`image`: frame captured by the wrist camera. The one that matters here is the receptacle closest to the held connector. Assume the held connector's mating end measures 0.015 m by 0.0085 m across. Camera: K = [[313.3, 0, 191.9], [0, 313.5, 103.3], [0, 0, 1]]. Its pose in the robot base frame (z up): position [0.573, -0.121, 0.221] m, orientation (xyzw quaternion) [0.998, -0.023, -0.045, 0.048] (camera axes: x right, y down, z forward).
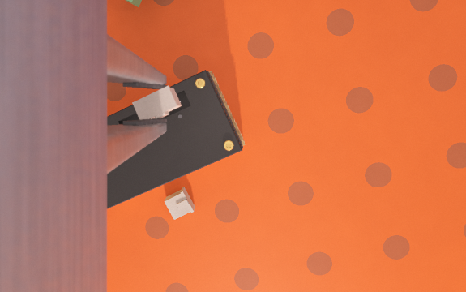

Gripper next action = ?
It's lined up and straight, so push it straight in.
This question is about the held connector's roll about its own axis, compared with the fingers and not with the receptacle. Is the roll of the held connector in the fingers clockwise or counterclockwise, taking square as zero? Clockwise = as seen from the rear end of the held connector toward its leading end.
Counterclockwise
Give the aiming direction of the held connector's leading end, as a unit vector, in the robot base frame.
[0.04, -0.10, -0.99]
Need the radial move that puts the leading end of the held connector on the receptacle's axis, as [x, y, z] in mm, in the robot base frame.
[0.0, 0.0, 0.0]
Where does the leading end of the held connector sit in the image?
x=163, y=104
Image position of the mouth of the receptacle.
x=174, y=104
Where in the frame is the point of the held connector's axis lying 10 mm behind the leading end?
x=157, y=104
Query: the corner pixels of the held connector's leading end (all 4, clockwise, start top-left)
x=144, y=102, x=174, y=88, x=181, y=105, x=152, y=119
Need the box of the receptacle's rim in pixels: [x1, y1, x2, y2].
[158, 90, 191, 117]
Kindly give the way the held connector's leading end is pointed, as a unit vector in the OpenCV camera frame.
[0.13, 0.00, 0.99]
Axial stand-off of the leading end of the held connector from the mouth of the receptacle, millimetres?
Hard to tell from nearly end-on: roughly 18 to 36 mm. A look from the side would settle it.
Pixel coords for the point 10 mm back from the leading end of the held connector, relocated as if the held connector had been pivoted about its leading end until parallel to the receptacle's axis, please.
x=157, y=104
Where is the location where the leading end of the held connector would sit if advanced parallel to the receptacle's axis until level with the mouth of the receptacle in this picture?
x=174, y=104
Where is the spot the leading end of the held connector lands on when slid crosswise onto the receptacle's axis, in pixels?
x=163, y=104
